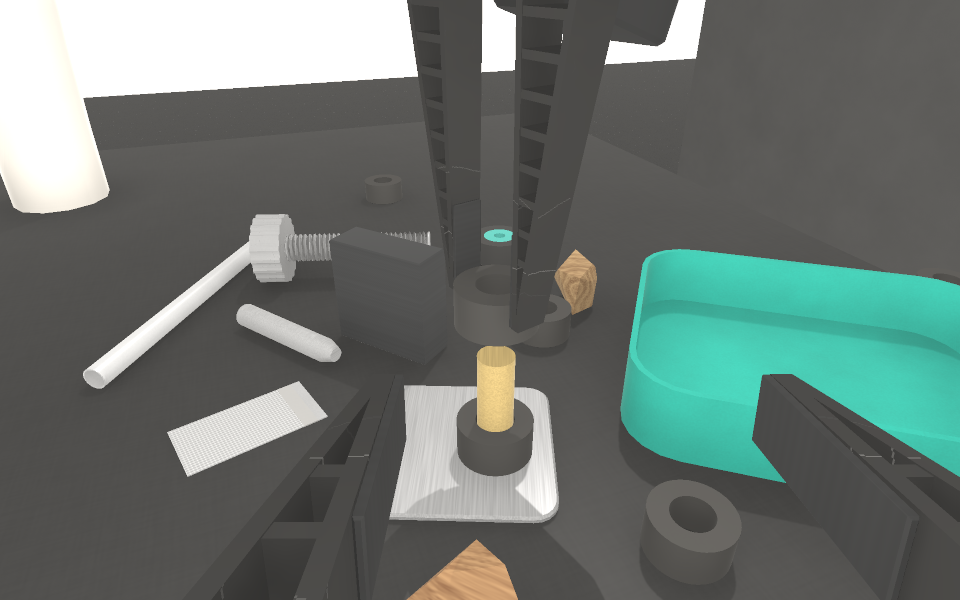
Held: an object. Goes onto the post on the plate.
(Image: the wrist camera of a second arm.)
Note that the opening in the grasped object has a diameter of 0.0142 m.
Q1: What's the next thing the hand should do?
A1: It's lined up and straight, so push it straight on.

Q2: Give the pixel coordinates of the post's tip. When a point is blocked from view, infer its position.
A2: [496, 355]

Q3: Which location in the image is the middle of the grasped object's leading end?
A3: [496, 323]

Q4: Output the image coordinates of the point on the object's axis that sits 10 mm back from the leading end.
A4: [497, 296]

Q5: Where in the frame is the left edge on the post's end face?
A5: [476, 355]

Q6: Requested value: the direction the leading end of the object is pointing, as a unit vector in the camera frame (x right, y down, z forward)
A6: [0.00, 0.87, 0.49]

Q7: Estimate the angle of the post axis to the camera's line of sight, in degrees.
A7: 55 degrees

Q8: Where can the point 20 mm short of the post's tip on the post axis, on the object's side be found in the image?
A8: [496, 304]

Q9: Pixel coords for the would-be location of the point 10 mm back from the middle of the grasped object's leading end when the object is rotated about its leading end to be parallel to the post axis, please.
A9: [497, 296]

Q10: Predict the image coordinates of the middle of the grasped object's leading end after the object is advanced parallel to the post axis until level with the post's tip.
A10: [496, 355]
